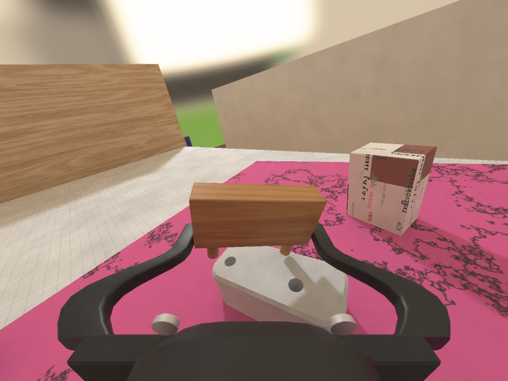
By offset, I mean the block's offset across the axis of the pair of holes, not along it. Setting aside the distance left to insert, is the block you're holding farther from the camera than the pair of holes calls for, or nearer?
Farther
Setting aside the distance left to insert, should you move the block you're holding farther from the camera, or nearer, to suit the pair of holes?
Nearer
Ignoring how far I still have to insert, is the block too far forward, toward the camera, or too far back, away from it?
It's too far back.
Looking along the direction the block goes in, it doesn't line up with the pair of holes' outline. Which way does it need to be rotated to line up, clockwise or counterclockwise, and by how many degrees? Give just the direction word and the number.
clockwise 36
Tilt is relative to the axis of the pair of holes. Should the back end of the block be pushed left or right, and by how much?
Left, 15°
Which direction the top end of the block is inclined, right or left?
It is inclined to the right.
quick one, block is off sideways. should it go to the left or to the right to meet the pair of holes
to the right
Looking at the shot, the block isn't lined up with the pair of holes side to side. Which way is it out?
Left
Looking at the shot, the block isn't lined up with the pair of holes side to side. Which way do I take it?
Right
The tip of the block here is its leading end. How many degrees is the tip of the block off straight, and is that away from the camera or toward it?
12°, away from the camera
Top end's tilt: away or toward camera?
toward
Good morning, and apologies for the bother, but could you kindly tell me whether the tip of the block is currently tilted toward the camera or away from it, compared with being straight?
Away
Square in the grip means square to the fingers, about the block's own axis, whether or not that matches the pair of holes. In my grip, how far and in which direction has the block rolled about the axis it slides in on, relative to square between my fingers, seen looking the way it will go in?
7° counterclockwise
